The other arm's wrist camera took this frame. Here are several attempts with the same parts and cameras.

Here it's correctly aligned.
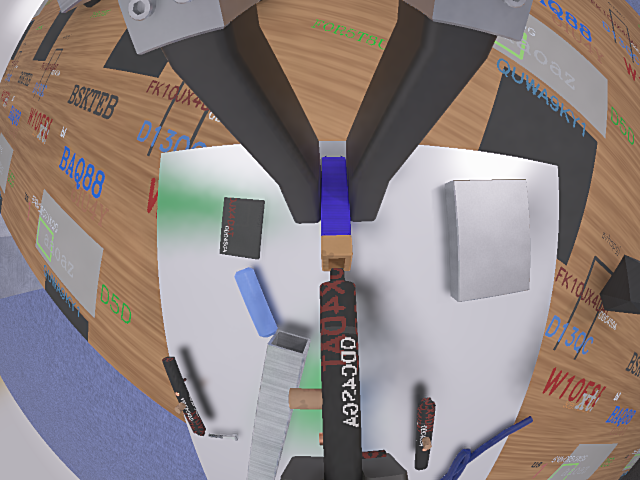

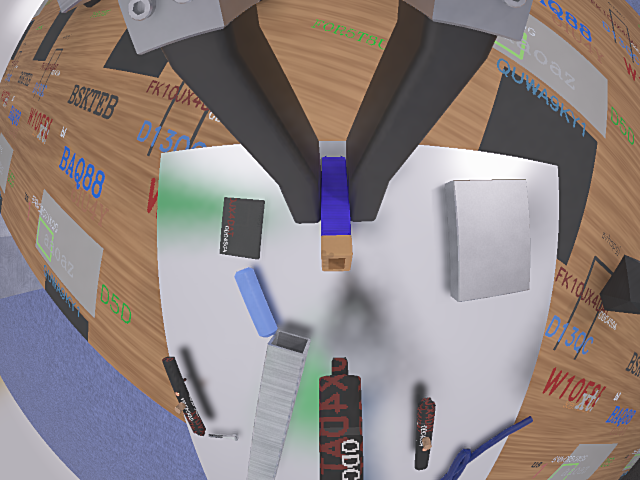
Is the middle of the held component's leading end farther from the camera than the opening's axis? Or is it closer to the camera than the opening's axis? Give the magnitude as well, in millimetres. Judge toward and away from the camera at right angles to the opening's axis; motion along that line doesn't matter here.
1.5 mm closer

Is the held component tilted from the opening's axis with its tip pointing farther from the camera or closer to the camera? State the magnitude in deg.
10.6 degrees farther

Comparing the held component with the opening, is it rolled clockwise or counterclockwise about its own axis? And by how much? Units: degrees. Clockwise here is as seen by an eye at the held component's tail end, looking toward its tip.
2.7 degrees counterclockwise

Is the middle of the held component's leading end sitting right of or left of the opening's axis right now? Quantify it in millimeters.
0.0 mm

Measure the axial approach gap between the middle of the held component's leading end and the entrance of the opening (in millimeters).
25.4
